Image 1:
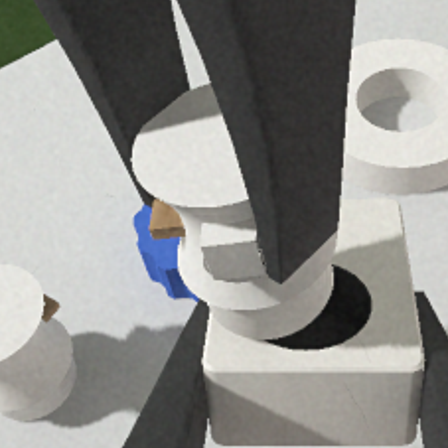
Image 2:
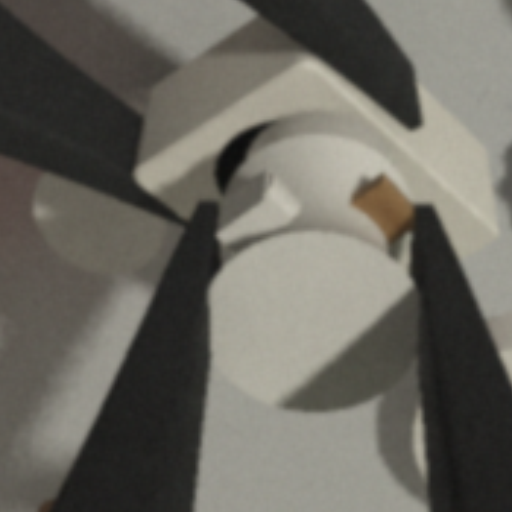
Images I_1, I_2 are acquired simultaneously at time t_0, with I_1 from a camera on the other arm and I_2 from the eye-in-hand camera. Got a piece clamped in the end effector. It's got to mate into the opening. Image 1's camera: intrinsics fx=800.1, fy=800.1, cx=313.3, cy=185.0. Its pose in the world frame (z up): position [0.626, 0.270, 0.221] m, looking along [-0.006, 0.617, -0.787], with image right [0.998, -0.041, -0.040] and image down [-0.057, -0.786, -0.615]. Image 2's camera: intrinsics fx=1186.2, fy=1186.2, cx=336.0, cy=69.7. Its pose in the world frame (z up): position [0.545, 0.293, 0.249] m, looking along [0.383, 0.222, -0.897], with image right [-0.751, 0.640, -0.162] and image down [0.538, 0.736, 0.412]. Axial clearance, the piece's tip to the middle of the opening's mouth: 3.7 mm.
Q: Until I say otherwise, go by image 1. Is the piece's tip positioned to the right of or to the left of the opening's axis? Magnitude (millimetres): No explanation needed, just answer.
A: 5.8 mm left

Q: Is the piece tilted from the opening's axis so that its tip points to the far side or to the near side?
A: far side

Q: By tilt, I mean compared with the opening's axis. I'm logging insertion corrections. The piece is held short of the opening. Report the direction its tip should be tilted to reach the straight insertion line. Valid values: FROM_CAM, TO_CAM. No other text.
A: TO_CAM
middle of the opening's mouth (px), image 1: [306, 302]
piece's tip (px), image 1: [271, 287]
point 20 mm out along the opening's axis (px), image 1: [305, 206]
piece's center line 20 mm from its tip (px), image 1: [245, 207]
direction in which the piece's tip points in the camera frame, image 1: [0.16, 0.68, 0.71]
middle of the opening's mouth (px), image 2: [291, 175]
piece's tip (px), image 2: [319, 174]
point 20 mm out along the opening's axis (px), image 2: [287, 283]
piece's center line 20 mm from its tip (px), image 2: [316, 255]
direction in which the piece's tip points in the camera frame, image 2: [0.01, -0.42, 0.91]
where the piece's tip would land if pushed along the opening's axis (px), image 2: [320, 155]
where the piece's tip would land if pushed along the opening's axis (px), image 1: [271, 304]

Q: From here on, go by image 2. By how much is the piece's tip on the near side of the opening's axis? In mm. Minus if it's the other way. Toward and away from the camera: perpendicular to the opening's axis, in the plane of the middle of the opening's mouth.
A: 4.1

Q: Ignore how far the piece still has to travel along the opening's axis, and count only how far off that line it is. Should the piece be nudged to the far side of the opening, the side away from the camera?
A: Yes
